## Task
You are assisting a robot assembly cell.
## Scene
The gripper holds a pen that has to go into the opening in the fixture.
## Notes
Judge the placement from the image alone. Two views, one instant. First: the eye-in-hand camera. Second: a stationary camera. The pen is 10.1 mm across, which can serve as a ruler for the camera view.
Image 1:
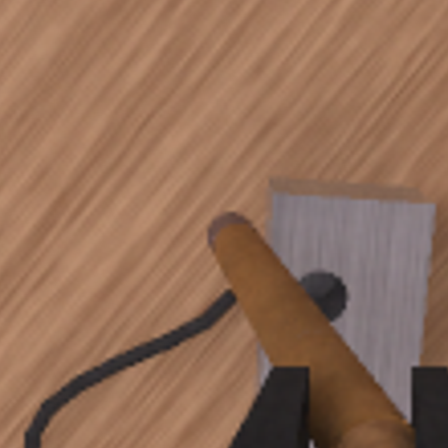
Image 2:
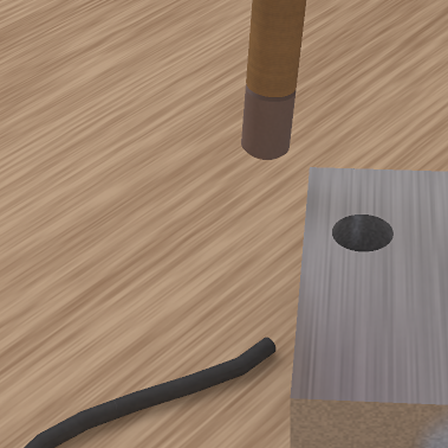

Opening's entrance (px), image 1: [320, 297]
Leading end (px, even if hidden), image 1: [230, 235]
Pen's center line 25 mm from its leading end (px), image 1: [245, 257]
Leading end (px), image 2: [264, 149]
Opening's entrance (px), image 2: [362, 232]
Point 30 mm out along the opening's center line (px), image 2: [370, 100]
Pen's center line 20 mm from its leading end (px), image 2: [273, 59]
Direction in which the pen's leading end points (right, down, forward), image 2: [-0.09, 0.68, 0.72]
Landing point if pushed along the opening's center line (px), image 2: [265, 187]
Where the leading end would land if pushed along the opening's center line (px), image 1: [230, 227]
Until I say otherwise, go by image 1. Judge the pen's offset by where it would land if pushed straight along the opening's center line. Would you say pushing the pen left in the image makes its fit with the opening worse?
Yes
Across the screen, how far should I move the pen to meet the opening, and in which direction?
20 mm to the right
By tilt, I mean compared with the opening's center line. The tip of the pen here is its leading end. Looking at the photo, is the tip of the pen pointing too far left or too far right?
It's pointing too far left.
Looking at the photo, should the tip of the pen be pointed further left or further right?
It should be pointed further right.
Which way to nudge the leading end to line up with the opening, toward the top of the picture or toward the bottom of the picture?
Down
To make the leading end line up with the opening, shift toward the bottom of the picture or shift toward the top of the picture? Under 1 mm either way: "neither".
Down
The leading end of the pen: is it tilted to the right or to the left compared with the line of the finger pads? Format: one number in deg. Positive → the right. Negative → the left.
-13
